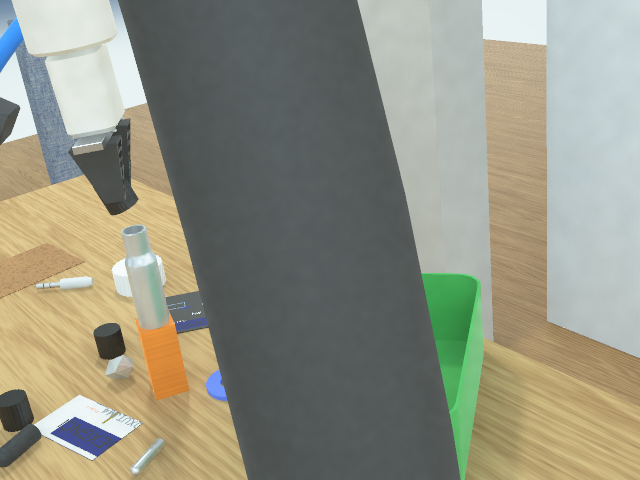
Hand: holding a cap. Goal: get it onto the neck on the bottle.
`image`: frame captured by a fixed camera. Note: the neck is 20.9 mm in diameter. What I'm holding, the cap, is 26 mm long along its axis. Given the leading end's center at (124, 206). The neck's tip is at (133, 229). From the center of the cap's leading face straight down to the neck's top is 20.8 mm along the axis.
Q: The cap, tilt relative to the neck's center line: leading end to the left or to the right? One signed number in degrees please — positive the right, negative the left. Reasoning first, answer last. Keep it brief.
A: Leading end at (124, 206)
10 mm back along its center line: (117, 196)
If it were straight, that would be at (121, 194)
The difference has a component of 3.9 px to the left
At about 1.27 px/mm, that's 3.9 / 1.27 = 3.1 mm
Its back end leans asin(3.1 / 10) = 18° that way, so its leading end points to the right
So: 18
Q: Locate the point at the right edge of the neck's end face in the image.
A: (145, 226)
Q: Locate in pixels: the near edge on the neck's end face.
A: (134, 234)
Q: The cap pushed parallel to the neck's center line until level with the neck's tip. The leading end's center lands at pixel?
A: (129, 229)
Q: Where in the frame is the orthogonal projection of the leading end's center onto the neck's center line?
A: (128, 206)
